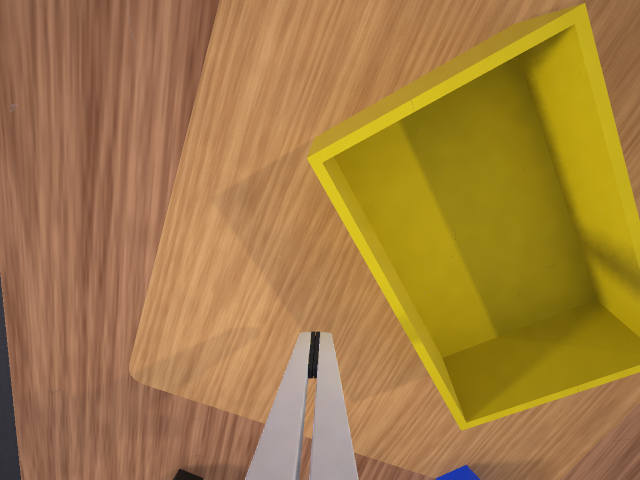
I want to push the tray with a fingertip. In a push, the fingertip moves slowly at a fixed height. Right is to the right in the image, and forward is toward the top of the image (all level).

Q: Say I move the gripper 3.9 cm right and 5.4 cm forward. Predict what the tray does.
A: It slides, and turns clockwise by about 15° (seen from above).

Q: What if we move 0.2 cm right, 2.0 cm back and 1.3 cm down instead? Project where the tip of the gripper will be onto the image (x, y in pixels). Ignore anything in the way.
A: (321, 352)
